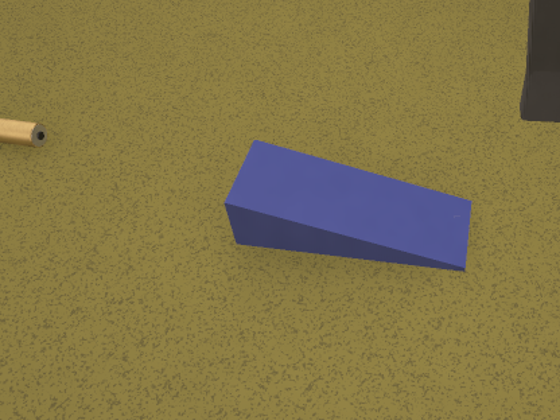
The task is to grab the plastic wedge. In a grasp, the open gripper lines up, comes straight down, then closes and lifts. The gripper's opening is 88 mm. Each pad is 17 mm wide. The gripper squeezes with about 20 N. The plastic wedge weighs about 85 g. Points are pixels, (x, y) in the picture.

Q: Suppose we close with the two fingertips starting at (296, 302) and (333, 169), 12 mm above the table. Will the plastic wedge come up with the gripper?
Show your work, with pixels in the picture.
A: Way in: clear.
The fingers overlap it by 11 mm from their tips.
Width at the pads: 46 mm
Once gripped, the pads press on it head-on.
Weight: about 85 g
Center of mass: (326, 206), 2 mm horizontally from the middle of where it's gripped
The pads can hold that.
Answer: Yes
